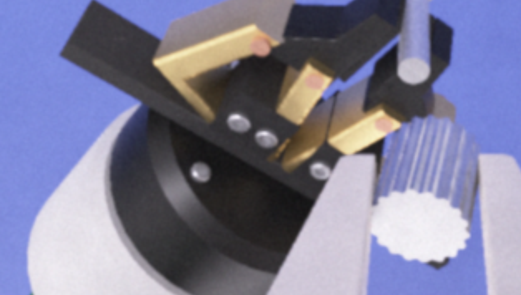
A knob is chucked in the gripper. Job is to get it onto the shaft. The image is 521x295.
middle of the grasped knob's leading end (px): [435, 151]
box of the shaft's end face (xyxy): [397, 57, 429, 83]
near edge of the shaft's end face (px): [413, 57]
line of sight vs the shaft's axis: 36 degrees
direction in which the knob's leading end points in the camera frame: [0.21, -0.65, 0.73]
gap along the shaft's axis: 20.8 mm
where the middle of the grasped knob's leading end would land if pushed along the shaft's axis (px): [434, 86]
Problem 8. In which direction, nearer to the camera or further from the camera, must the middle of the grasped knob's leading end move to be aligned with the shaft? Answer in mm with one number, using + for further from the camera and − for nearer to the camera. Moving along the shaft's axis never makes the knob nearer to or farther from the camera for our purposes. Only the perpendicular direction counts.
-4.2
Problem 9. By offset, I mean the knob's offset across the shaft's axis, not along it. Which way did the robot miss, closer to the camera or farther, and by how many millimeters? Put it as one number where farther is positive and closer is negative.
+4.2 mm
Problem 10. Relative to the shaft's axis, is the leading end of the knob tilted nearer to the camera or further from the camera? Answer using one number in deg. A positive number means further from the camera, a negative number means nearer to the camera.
0
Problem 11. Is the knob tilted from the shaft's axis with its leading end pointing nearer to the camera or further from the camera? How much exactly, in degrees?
0 degrees
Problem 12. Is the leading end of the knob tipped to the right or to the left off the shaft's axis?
right
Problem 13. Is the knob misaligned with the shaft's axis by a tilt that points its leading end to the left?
no
